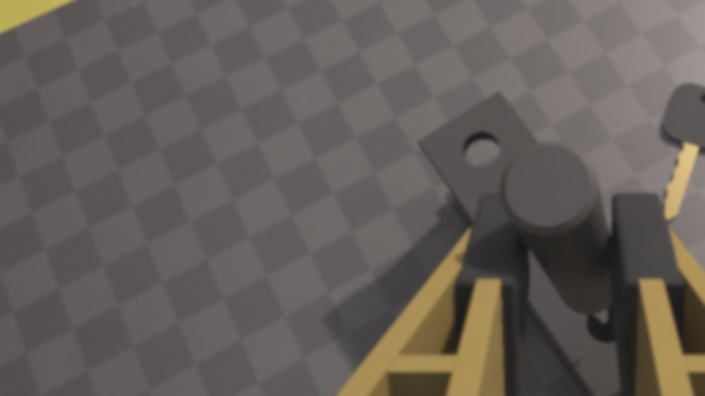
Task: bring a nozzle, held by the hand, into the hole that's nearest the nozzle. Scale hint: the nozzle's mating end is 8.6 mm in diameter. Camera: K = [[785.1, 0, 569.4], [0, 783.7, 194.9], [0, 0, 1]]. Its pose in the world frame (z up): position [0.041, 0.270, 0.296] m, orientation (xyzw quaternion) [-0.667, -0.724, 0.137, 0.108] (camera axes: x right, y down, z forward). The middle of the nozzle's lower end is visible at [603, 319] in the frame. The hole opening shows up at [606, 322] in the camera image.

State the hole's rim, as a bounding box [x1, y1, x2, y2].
[586, 301, 627, 343]
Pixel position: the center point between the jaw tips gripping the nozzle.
[569, 241]
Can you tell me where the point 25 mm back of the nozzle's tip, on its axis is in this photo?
[597, 304]
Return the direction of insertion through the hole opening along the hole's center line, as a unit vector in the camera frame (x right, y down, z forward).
[0.03, 0.34, 0.94]
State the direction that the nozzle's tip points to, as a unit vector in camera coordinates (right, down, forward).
[0.10, 0.30, 0.95]
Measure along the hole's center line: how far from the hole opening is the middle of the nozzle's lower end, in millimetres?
Unclear when looking along the axis: about 5 to 30 mm. A look from the side would settle it.
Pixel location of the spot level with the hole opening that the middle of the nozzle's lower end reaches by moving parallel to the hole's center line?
[603, 326]
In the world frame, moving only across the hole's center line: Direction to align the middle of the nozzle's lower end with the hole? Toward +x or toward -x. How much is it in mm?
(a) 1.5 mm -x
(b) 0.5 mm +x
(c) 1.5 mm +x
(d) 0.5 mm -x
a
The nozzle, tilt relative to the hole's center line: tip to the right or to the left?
Right
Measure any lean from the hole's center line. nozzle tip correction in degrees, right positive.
-5
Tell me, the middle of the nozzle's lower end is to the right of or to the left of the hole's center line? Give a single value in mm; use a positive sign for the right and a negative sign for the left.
-1.1
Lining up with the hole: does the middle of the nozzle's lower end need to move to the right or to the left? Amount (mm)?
Right, 1.1 mm
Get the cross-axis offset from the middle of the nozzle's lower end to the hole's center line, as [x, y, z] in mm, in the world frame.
[-1.5, 1.0, 0.0]
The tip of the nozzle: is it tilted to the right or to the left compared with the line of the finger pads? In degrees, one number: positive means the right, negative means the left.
6
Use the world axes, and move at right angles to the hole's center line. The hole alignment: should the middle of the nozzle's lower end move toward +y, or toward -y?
+y
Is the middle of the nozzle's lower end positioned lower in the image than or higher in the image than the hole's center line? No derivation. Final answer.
Lower
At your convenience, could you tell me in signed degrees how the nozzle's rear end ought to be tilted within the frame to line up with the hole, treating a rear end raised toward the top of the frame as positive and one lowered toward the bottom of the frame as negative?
+2°
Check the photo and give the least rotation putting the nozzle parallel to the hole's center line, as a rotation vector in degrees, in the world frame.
[-4, -3, 0]
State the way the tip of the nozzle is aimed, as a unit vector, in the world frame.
[-0.05, 0.08, -1.00]
